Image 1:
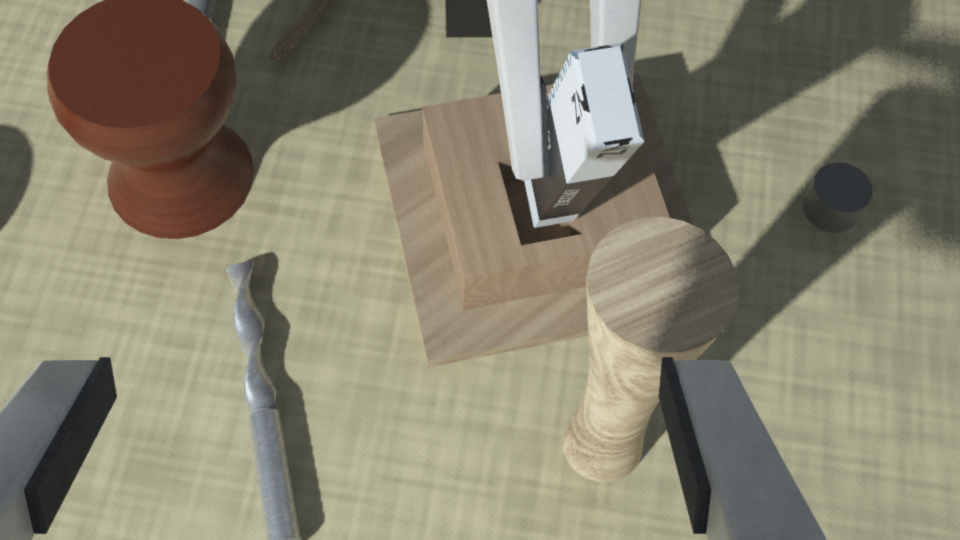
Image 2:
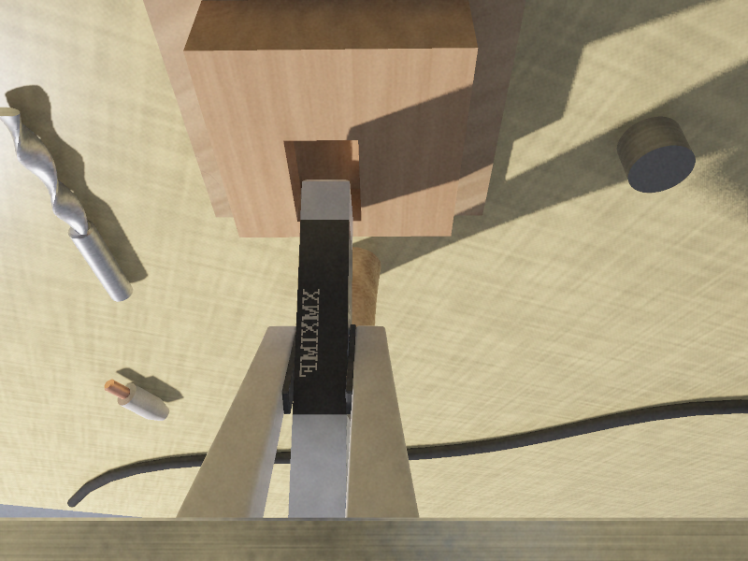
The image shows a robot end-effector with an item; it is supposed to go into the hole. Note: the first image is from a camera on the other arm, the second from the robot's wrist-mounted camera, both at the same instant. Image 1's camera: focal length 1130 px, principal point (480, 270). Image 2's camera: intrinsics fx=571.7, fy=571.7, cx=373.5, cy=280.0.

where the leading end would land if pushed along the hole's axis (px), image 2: (330, 184)
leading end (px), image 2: (329, 197)
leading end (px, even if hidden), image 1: (545, 187)
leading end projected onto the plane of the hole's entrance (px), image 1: (544, 196)
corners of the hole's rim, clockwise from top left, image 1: (497, 161), (557, 151), (583, 233), (520, 245)
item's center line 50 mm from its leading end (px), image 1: (582, 133)
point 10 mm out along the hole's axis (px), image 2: (323, 215)
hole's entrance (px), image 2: (325, 183)
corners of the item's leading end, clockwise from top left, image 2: (307, 179), (345, 179), (348, 213), (315, 213)
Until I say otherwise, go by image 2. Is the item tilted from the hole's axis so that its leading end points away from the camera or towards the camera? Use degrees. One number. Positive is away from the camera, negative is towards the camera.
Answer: -19
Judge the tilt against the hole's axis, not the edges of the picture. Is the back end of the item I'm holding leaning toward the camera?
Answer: No.
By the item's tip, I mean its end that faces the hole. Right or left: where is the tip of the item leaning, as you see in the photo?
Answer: left
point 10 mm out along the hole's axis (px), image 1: (542, 175)
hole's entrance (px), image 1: (539, 197)
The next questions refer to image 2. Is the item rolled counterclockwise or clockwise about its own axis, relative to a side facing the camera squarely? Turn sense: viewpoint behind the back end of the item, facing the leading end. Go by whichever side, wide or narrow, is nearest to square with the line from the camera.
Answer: counterclockwise
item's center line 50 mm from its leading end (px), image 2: (323, 427)
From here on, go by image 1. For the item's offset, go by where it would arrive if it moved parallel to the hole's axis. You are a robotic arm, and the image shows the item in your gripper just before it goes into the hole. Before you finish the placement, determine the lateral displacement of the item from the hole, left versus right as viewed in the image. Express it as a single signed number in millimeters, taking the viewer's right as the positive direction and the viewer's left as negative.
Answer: +1 mm
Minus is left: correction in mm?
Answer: -1 mm
